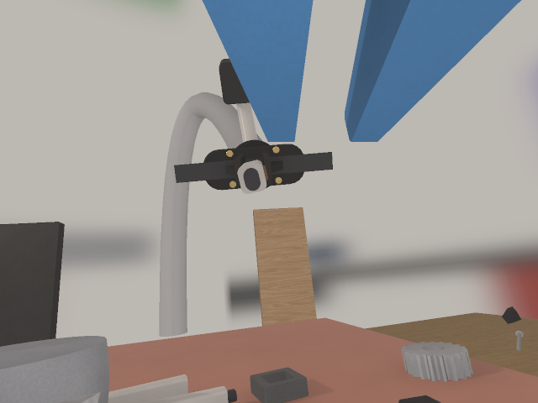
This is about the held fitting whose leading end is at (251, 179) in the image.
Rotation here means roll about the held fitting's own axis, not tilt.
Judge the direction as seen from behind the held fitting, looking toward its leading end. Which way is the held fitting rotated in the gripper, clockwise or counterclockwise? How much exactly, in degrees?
8° clockwise
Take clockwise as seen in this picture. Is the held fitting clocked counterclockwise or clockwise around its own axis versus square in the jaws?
counterclockwise
